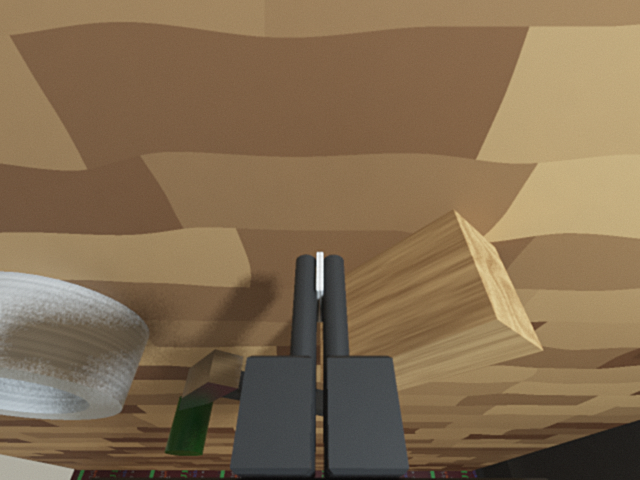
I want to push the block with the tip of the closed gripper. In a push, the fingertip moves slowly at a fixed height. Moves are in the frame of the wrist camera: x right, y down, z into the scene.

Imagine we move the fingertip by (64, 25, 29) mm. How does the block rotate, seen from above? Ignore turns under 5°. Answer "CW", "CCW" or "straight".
CW

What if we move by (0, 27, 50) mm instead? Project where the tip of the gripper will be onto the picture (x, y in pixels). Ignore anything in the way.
(319, 311)
